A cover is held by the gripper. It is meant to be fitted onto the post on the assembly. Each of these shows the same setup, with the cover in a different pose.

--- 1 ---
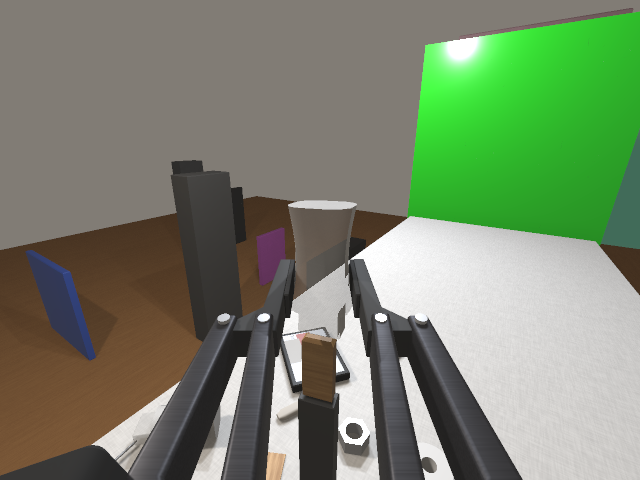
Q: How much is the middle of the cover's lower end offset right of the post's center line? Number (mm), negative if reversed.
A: 1.5
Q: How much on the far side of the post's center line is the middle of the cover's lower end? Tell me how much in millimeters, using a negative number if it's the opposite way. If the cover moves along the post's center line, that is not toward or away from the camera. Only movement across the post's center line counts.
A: -4.7
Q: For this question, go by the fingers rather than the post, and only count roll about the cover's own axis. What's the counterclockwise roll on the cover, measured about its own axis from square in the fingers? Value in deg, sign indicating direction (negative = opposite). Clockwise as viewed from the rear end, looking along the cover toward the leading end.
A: -19
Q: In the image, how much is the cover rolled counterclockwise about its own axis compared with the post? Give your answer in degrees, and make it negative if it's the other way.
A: -1
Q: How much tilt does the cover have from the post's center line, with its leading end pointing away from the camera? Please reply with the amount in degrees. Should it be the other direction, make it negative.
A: -4
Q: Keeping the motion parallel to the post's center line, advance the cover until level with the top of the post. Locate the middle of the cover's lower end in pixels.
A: (321, 342)
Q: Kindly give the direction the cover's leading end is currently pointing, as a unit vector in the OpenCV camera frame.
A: [-0.01, 0.97, 0.26]

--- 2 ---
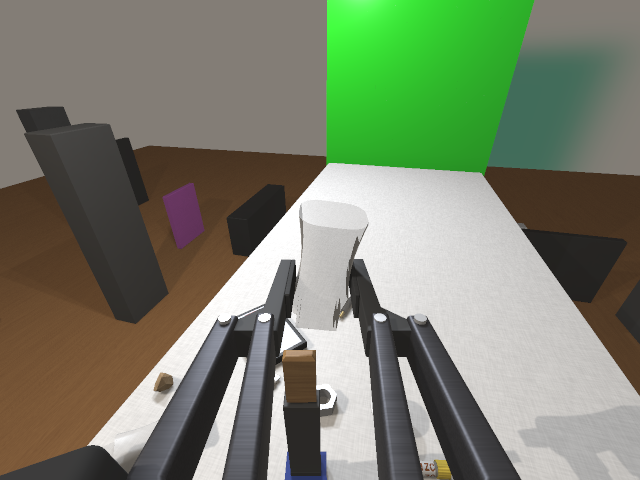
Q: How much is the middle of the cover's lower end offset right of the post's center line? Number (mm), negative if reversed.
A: 10.6
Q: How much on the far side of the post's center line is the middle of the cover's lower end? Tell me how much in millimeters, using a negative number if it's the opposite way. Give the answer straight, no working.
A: 9.6
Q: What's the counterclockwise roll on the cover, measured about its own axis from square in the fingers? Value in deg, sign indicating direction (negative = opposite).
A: 0
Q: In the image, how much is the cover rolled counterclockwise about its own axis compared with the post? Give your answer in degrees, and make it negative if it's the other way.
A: 0
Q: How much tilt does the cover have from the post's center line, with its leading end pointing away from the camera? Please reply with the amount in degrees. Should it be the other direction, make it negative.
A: 0
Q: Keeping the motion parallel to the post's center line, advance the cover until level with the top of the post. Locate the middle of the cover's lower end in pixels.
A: (316, 339)
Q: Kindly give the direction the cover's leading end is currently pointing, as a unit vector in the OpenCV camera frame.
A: [-0.12, 0.86, 0.49]

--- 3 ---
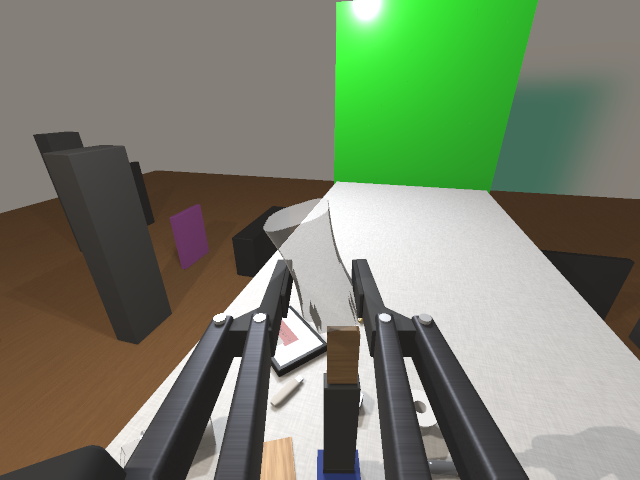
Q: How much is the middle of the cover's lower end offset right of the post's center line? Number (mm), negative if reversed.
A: -3.3
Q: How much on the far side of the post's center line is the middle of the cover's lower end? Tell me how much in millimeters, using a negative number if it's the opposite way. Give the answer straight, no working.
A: -1.3
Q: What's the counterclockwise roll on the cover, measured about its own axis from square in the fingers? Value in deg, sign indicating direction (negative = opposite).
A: 0
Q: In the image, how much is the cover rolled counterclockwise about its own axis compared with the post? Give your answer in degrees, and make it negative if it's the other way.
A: 0
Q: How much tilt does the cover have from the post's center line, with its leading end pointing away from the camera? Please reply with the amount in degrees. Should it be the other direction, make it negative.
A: 2
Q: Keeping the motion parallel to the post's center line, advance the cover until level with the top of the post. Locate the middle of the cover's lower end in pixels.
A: (337, 329)
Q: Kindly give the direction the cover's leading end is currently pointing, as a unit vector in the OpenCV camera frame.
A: [0.31, 0.86, 0.41]

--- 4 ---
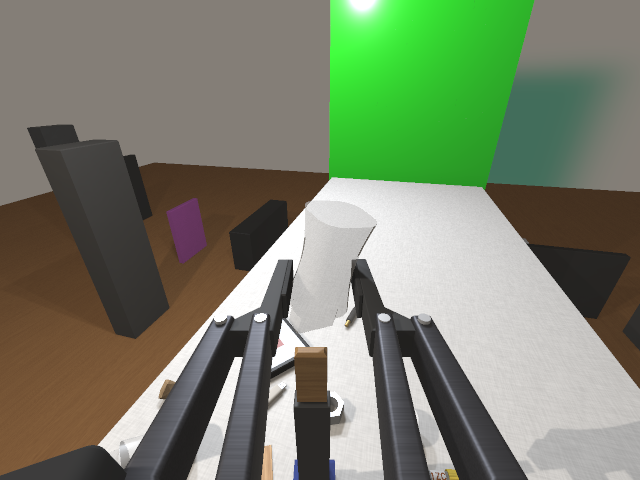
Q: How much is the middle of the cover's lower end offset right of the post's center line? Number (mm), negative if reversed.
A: 0.5
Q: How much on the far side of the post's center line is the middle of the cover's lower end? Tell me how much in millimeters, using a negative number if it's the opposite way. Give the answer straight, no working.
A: 6.4
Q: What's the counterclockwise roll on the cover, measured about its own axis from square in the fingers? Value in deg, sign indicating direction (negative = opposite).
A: 29
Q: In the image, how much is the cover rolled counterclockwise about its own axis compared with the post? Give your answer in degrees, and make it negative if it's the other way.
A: 29
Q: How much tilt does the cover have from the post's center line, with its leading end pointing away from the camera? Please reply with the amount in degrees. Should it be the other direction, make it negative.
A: 1
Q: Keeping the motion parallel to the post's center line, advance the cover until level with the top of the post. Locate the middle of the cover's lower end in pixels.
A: (311, 341)
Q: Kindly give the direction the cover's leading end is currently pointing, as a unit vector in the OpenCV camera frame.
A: [-0.22, 0.87, 0.45]

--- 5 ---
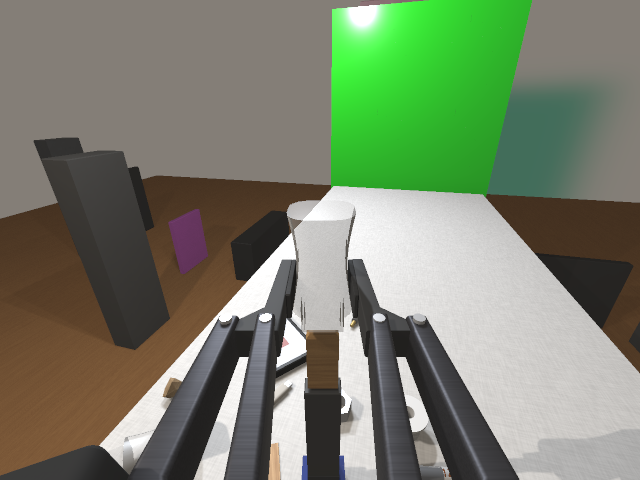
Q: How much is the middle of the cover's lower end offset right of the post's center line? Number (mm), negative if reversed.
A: 0.1
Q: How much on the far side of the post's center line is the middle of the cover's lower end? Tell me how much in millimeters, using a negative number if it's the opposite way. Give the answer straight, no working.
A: 0.0
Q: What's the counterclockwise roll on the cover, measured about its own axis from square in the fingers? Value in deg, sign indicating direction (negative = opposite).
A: 0
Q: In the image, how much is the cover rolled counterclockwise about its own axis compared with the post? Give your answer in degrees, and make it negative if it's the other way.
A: 0
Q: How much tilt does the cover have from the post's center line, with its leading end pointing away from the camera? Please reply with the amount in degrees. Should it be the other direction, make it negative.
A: 0
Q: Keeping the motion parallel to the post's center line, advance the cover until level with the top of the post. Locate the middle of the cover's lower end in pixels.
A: (322, 332)
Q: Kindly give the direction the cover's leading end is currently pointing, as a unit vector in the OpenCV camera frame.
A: [0.01, 0.91, 0.42]

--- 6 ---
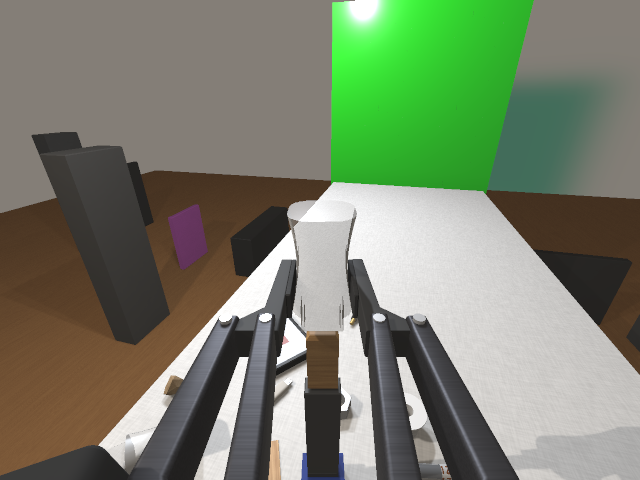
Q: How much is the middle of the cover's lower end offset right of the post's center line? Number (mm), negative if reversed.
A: -0.1
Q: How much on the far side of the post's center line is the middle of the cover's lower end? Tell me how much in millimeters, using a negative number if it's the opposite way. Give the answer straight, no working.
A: 0.3
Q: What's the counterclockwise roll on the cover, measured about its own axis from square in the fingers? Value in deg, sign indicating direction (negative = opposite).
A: 0
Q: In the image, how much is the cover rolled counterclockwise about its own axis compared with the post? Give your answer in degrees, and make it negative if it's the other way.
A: 0
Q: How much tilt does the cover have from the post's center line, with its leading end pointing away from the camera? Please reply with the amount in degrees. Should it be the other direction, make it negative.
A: 0
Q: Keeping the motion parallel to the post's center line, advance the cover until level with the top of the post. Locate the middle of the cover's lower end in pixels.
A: (322, 333)
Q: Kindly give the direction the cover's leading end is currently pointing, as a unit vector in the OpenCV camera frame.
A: [0.01, 0.90, 0.43]

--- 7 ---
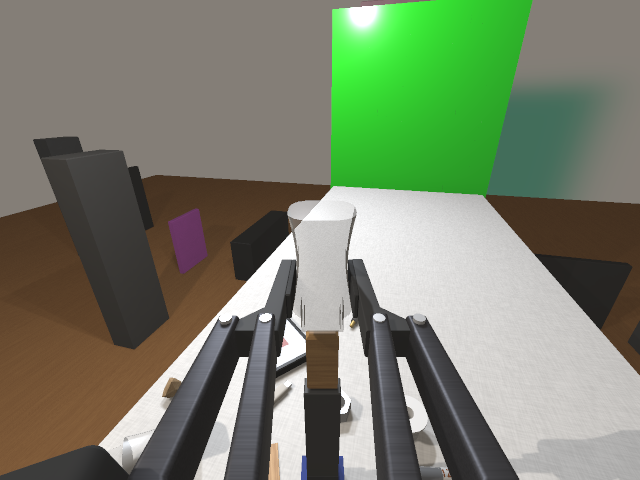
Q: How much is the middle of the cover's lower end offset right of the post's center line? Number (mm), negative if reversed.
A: 0.0
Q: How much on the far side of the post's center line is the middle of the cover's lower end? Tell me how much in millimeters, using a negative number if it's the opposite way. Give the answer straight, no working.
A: 0.0
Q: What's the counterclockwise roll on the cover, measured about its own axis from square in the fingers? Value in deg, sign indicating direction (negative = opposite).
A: 0
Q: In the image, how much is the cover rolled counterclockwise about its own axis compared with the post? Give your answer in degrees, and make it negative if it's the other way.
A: 0
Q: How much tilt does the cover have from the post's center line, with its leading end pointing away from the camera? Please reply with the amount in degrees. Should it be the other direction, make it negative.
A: 0
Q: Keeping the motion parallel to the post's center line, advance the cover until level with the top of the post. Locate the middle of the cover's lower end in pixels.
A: (322, 332)
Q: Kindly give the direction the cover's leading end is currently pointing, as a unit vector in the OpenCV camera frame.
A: [0.01, 0.91, 0.42]
